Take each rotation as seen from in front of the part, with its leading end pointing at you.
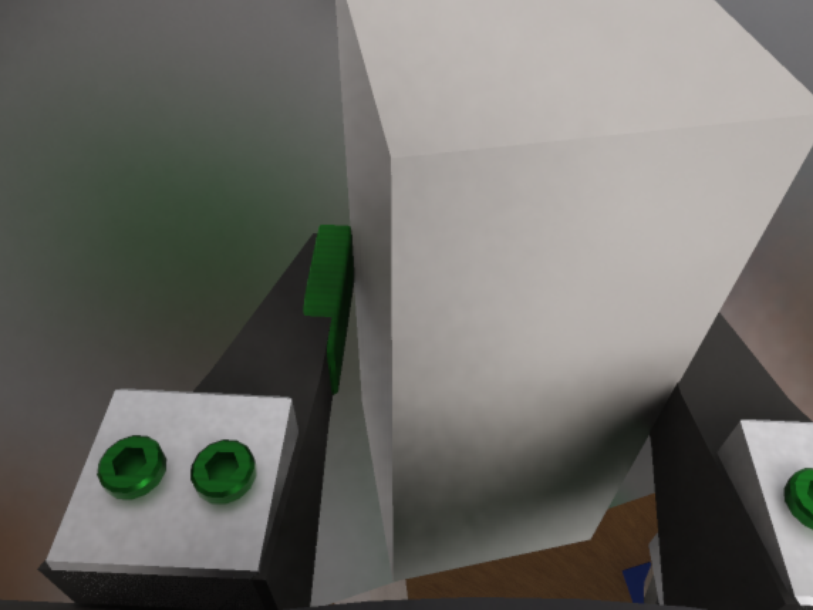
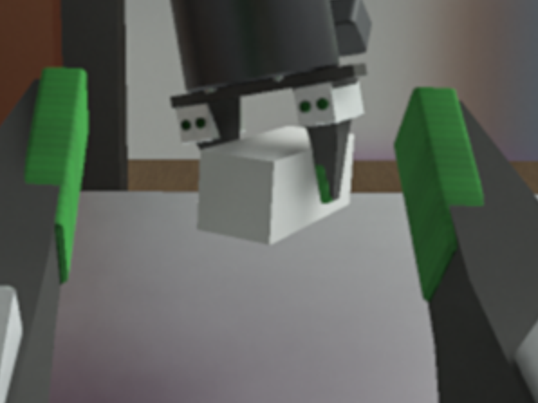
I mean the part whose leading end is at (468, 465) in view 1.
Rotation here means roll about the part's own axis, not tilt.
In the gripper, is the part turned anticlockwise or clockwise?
Clockwise
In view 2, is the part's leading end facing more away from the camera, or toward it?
Toward
